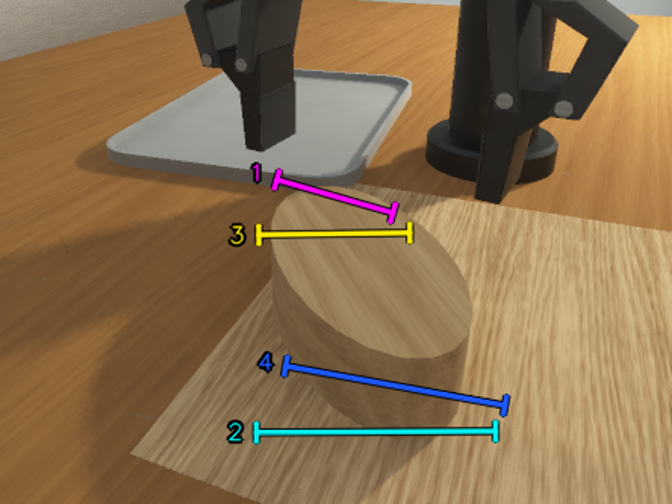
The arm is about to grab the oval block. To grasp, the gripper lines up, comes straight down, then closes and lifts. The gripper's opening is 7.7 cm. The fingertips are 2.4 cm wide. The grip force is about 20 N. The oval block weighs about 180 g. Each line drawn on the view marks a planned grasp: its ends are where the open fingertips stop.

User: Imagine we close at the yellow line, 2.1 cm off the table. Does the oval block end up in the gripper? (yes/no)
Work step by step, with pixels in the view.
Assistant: Open fingertips: [258, 234] and [409, 232]
Way in: clear.
The fingers overlap it by 1.5 cm from their tips.
Width at the pads: 6.5 cm
Once gripped, the pads press on it about 15° from head-on.
Weight: about 180 g
Center of mass: [358, 287], 4.5 cm horizontally from the middle of where it's gripped
The pads can hold that.
Answer: yes
